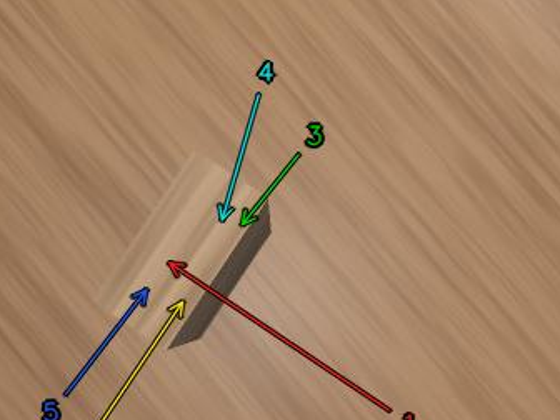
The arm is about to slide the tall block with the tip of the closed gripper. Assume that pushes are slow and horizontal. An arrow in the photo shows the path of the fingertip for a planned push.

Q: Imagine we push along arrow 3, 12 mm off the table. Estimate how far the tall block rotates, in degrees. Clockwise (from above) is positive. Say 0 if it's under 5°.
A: 0
